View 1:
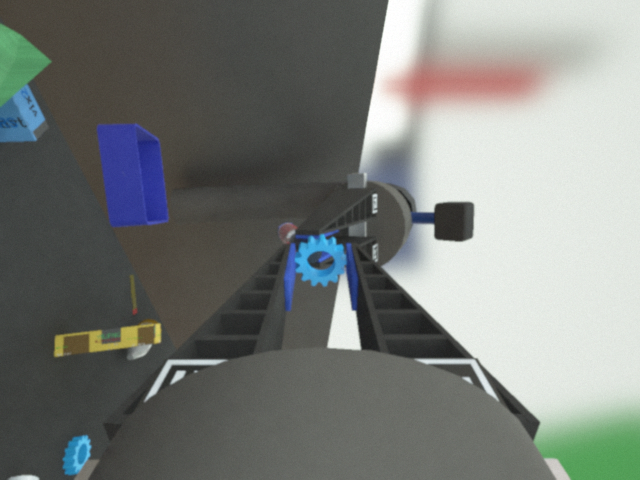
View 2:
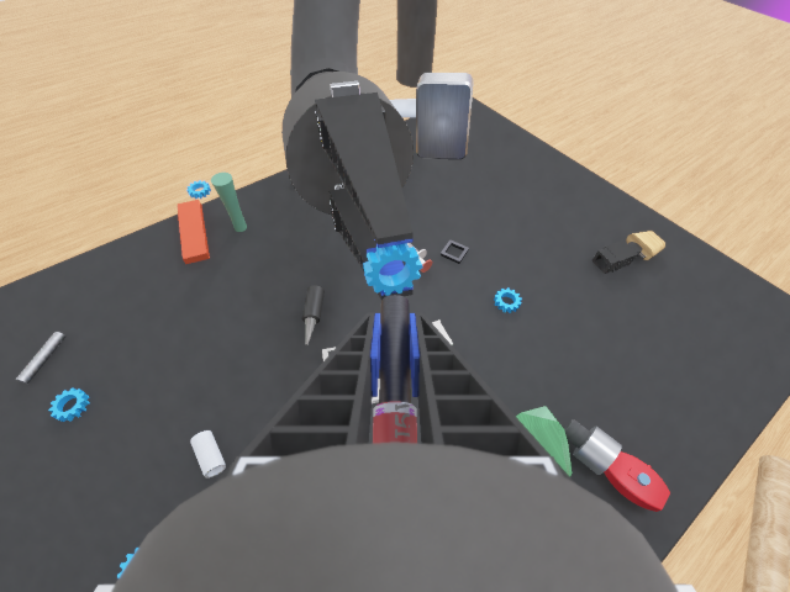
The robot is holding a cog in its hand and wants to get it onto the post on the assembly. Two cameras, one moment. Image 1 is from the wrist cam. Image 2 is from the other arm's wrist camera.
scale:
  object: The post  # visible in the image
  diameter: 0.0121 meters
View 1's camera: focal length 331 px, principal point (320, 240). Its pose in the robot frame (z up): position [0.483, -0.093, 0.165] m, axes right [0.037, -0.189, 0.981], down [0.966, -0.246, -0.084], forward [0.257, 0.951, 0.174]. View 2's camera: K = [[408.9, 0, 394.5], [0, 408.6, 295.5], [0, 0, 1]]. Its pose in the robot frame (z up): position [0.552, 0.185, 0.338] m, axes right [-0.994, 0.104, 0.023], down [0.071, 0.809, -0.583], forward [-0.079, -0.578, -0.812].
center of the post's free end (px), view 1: (311, 252)
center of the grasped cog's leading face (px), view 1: (320, 257)
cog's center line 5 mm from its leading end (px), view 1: (320, 261)
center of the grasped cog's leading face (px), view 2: (394, 273)
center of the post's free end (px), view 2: (395, 302)
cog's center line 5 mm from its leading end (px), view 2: (392, 266)
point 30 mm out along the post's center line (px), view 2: (395, 248)
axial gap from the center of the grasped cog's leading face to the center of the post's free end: 14.5 mm
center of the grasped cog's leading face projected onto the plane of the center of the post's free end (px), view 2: (394, 300)
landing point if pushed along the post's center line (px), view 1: (314, 252)

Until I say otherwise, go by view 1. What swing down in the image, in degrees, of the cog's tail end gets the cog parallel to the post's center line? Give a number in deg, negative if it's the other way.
-15

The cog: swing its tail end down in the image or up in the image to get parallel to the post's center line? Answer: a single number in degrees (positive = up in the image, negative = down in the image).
15

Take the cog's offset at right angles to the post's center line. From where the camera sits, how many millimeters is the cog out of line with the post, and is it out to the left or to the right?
1.6 mm, to the right

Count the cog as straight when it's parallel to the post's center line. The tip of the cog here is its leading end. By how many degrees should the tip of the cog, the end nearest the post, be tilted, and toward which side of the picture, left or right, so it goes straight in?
13° to the left
